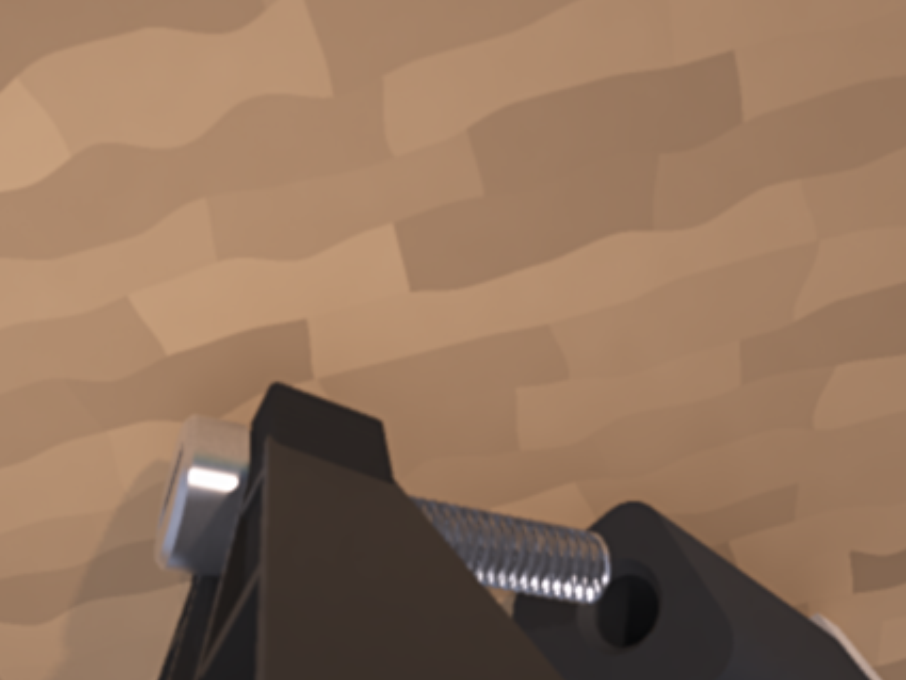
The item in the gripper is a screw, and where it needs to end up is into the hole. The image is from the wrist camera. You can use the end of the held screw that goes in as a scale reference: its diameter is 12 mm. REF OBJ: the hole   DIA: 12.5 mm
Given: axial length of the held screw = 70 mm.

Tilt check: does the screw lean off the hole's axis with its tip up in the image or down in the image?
Up
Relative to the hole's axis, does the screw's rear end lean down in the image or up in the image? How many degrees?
Down, 19.7°
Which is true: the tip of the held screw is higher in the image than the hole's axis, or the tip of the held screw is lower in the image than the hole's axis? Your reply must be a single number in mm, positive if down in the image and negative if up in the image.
-2.7
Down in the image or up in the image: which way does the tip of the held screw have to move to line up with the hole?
Down
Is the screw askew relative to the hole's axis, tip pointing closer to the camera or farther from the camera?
Closer
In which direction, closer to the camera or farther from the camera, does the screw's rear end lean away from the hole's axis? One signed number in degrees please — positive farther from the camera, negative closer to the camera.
7.8
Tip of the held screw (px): [589, 567]
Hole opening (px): [617, 605]
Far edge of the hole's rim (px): [592, 588]
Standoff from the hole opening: 9.0 mm
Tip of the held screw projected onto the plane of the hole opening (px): [625, 590]
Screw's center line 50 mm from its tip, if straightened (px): [358, 418]
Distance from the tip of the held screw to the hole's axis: 2.7 mm
